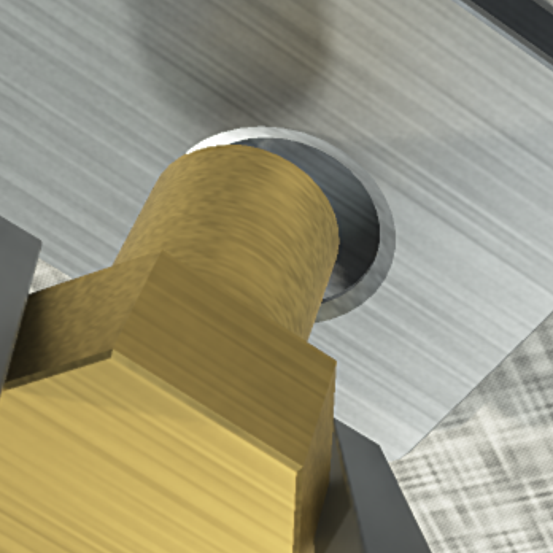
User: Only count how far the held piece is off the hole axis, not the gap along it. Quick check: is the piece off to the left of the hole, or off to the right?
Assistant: It's off to the left.
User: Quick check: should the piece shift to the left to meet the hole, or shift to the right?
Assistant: It should shift to the right.
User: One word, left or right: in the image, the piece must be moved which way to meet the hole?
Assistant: right
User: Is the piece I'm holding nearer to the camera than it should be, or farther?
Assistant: It's nearer than it should be.
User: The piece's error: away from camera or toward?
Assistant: Toward the camera.
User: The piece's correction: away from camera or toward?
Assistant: Away from the camera.
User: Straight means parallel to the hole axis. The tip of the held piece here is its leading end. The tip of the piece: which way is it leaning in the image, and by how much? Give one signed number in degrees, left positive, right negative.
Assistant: -2°
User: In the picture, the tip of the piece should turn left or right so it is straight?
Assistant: left
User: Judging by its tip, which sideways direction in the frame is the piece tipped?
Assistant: Right
